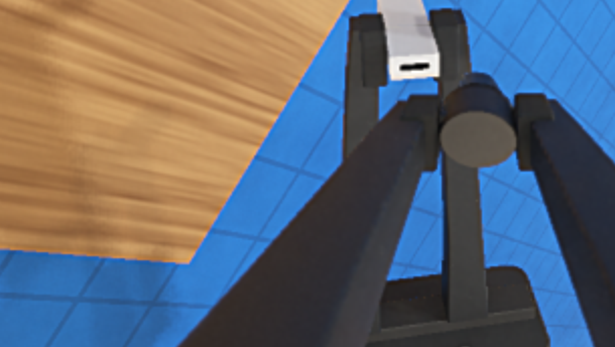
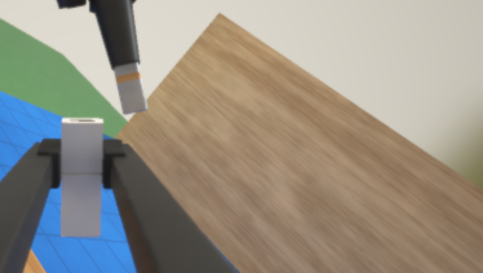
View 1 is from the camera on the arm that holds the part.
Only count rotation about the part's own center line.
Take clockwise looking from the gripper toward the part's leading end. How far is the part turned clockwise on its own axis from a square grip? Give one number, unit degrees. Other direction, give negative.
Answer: 8
